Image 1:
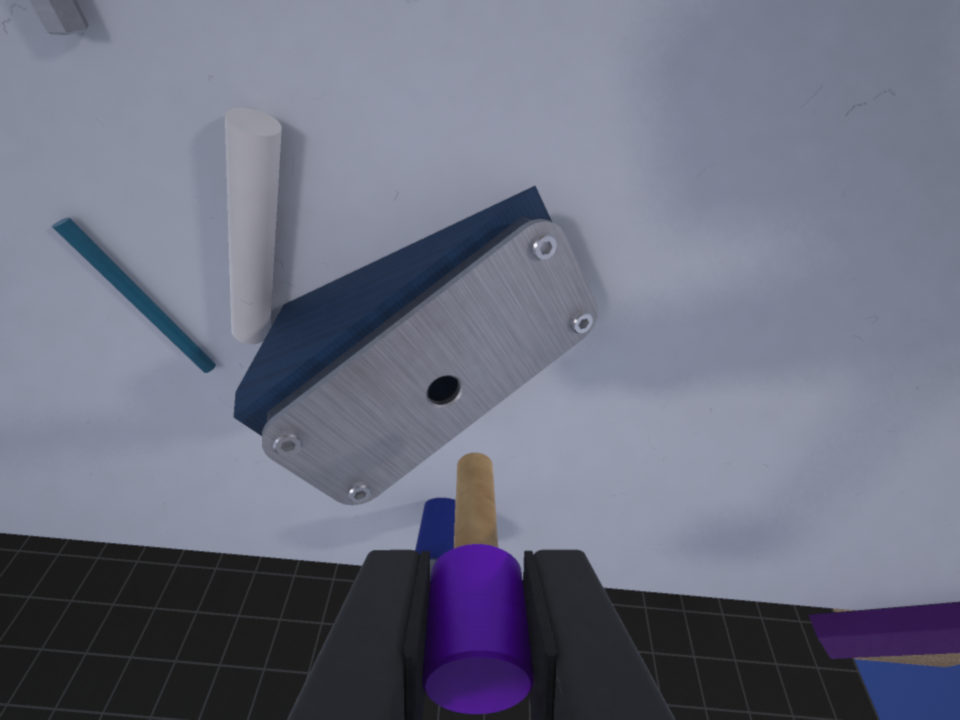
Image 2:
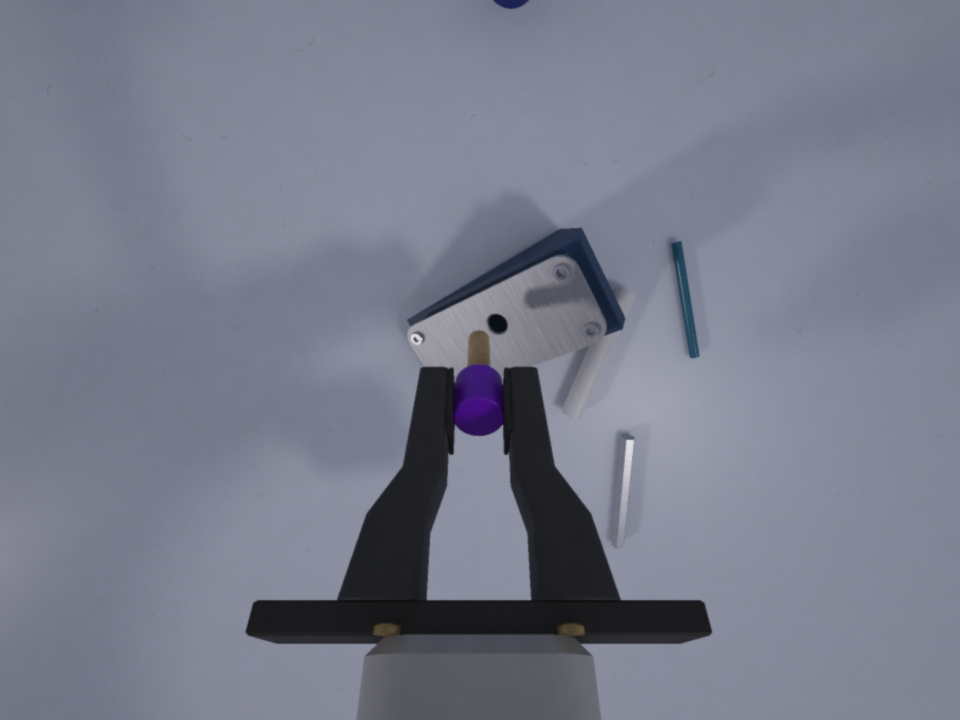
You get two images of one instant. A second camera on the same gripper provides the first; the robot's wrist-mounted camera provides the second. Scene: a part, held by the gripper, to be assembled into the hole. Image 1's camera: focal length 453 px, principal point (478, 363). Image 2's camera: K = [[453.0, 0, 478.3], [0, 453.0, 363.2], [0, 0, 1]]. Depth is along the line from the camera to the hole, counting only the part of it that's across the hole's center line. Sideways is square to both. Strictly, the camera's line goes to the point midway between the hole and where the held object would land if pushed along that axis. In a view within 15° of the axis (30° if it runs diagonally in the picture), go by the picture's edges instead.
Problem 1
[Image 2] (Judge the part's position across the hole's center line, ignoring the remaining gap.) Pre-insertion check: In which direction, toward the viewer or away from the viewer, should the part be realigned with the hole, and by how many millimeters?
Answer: Away from the viewer, 4 mm
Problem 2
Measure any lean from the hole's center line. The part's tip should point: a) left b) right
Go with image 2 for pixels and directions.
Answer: b
